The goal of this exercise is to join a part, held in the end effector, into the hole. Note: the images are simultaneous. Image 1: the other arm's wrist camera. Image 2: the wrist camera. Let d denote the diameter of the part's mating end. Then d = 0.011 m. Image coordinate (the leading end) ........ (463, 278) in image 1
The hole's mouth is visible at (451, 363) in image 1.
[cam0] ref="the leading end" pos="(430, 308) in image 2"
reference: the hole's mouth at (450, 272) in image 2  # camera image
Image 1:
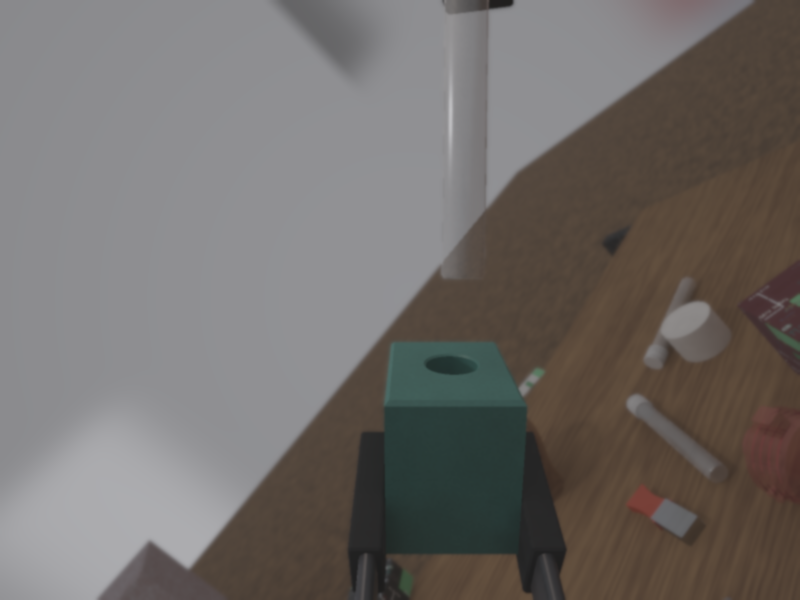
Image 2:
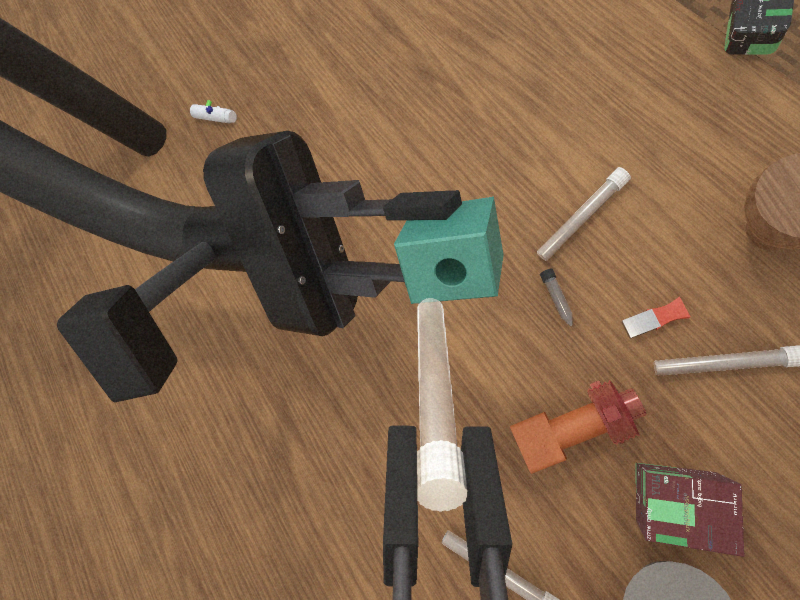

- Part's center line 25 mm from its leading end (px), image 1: (464, 179)
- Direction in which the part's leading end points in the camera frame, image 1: [-0.01, 1.00, 0.02]
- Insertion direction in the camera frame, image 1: [0.00, 0.97, 0.25]
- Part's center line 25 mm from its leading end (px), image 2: (432, 343)
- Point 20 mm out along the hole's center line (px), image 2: (443, 296)
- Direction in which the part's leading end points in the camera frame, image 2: [0.00, -0.52, 0.85]
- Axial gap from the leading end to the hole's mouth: 25 mm
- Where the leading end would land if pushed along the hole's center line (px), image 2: (440, 277)
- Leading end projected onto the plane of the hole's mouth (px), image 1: (460, 371)
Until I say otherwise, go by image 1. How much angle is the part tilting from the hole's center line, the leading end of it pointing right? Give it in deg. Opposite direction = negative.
+1
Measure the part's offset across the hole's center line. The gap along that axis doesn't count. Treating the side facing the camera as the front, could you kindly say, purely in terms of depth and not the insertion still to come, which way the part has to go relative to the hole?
Toward the back
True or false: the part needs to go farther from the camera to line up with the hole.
True
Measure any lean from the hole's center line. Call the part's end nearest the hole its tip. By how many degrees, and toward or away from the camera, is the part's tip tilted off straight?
13 degrees, toward the camera.
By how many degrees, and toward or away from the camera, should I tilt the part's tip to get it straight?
13 degrees, away from the camera.
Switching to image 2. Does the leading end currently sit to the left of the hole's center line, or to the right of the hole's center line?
Left
